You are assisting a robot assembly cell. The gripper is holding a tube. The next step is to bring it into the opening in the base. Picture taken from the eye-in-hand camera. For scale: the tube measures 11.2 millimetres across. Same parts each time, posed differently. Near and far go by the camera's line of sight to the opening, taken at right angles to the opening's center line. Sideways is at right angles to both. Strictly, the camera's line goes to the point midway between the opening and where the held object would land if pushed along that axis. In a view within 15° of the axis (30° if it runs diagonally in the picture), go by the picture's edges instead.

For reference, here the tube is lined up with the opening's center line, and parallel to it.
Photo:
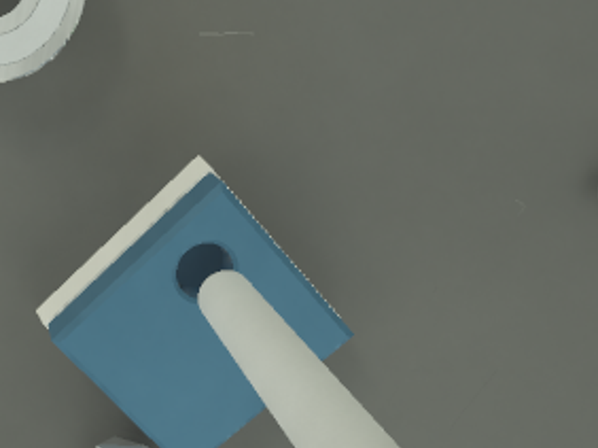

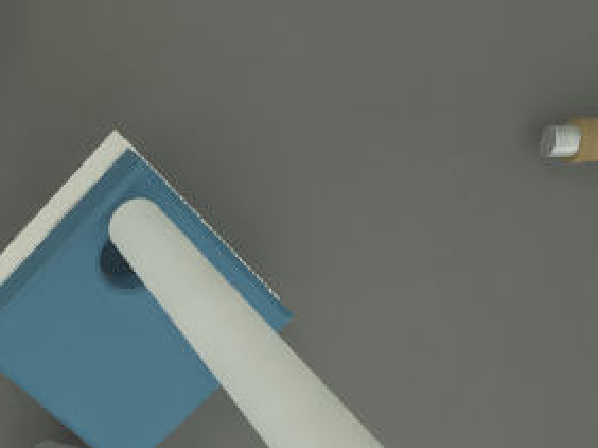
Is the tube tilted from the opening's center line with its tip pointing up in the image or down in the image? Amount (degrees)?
up, 6°
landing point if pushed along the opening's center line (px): x=132, y=222
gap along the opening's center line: 2.6 mm

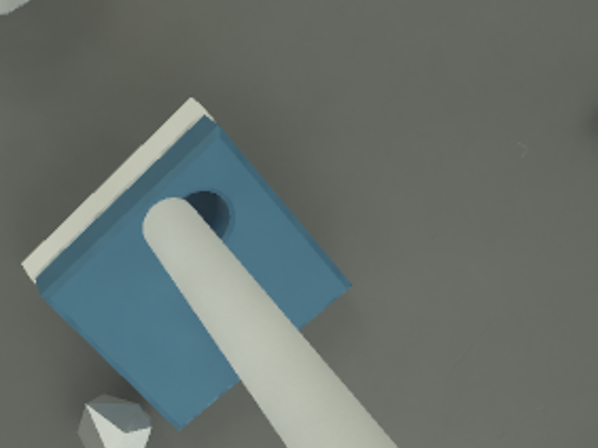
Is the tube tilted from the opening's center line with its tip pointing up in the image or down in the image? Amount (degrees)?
up, 5°
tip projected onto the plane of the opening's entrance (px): x=154, y=205
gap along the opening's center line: 15.1 mm

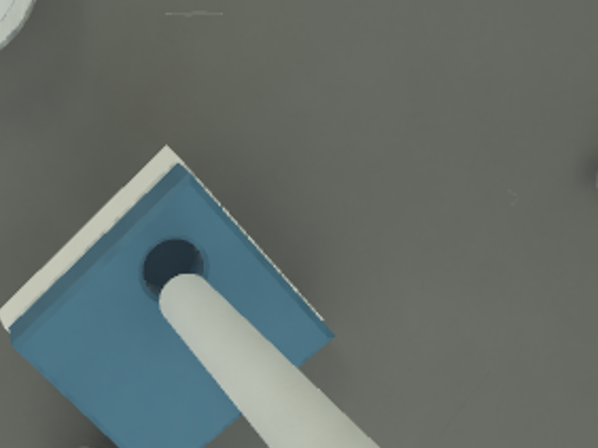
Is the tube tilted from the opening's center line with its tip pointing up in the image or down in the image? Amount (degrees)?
0°
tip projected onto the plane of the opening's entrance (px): x=181, y=293
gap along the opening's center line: 4.1 mm

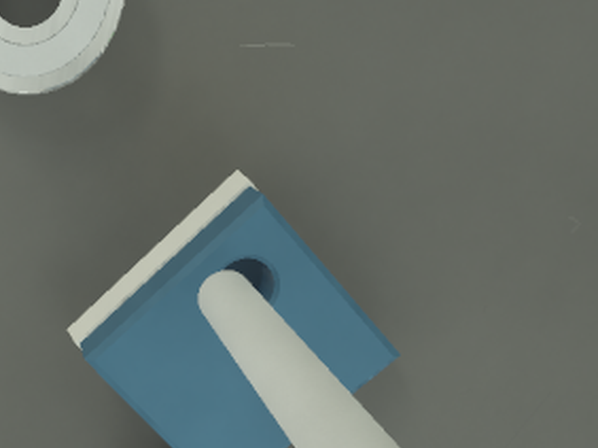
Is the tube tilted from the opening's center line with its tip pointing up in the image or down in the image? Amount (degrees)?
up, 2°
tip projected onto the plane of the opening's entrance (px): x=215, y=285
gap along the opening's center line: 9.3 mm

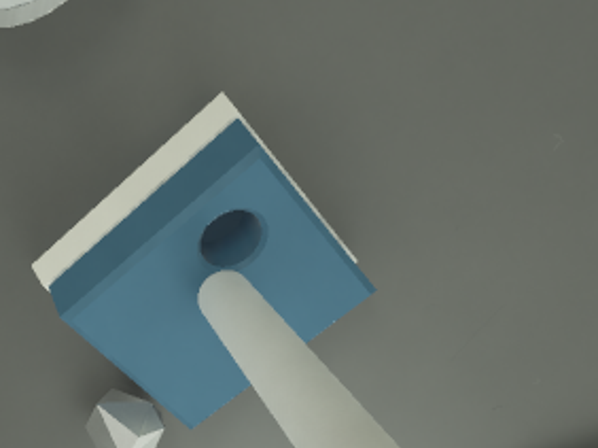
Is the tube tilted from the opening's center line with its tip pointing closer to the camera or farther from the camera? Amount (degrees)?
farther, 18°
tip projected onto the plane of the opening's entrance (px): x=220, y=289
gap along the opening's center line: 2.6 mm

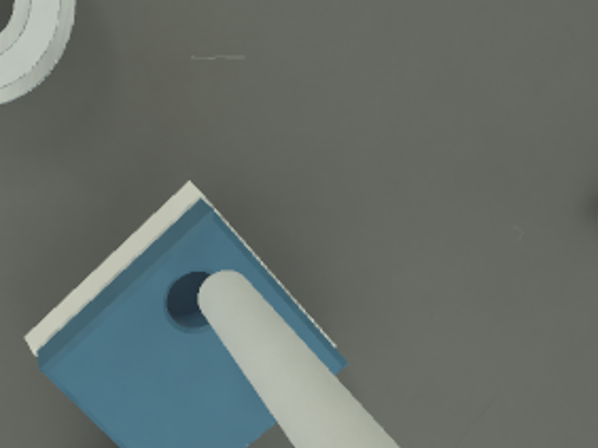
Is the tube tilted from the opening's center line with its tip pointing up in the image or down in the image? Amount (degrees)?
0°
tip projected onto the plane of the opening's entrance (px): x=212, y=281
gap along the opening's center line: 11.3 mm

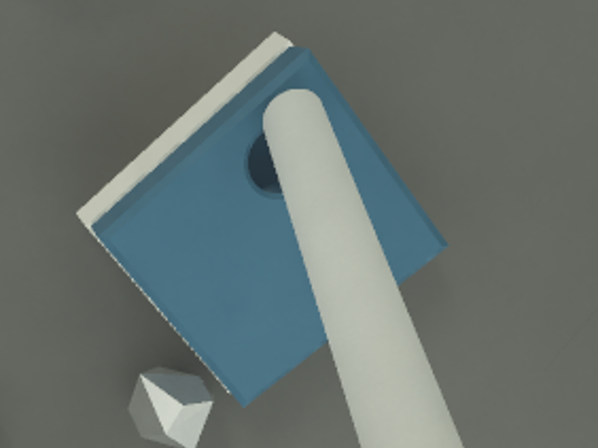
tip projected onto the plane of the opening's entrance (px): x=289, y=116
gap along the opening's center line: 2.2 mm
